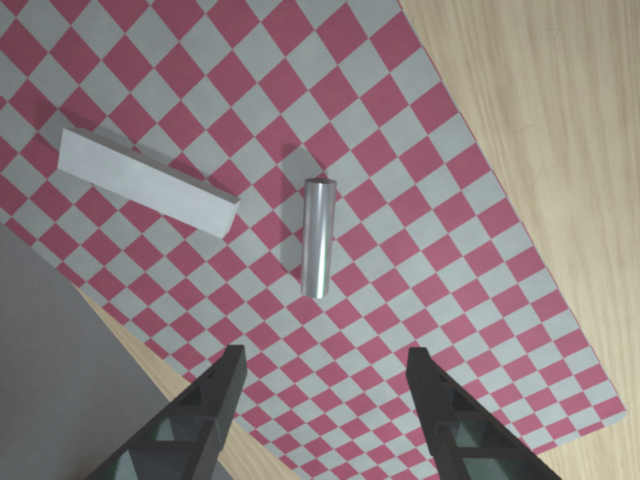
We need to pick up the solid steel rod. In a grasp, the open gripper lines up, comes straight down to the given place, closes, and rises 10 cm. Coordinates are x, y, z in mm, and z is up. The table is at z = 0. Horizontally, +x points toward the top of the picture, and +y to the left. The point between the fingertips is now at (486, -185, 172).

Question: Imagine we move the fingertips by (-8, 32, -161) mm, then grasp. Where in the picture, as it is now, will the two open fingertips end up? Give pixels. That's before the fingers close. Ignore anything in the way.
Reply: (257, 228) and (320, 228)

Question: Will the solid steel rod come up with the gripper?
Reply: No.

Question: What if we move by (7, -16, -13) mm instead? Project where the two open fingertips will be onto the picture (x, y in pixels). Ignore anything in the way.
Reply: (296, 319) and (444, 321)

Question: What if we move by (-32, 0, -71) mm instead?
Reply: (281, 315) and (371, 316)

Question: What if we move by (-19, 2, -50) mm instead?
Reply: (270, 318) and (375, 319)

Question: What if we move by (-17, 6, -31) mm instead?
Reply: (254, 340) and (373, 341)

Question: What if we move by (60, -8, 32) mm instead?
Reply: (216, 215) and (541, 217)

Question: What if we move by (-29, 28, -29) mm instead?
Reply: (208, 362) and (323, 364)

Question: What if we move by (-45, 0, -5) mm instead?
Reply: (259, 437) and (392, 439)

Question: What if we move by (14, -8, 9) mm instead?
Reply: (263, 342) and (447, 344)
